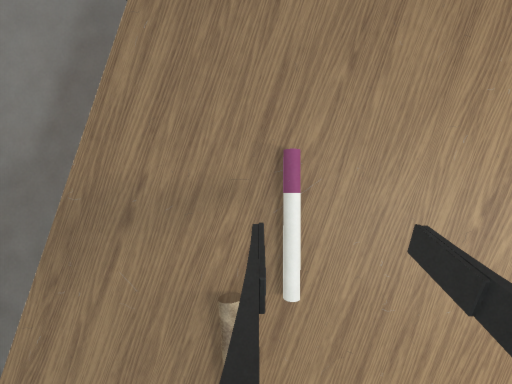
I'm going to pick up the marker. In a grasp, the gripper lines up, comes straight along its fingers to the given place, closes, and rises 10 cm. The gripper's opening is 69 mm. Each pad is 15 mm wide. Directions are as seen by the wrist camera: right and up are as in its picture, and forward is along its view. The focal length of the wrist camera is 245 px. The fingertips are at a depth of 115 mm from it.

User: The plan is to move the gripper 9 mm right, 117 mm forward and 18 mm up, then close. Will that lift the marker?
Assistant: Yes.

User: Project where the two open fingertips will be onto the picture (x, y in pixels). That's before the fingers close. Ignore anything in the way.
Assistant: (269, 194) and (341, 195)

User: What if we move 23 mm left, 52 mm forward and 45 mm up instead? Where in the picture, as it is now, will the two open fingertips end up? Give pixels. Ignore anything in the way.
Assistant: (227, 156) and (328, 157)

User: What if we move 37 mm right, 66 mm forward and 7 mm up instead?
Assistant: (311, 210) and (404, 211)

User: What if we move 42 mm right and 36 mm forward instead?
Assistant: (330, 226) and (442, 227)

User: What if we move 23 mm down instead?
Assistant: (263, 284) and (410, 286)

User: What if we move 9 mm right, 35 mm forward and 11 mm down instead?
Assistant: (276, 244) and (389, 245)

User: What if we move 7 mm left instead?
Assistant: (247, 236) and (395, 238)

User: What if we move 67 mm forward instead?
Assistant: (260, 220) and (353, 221)
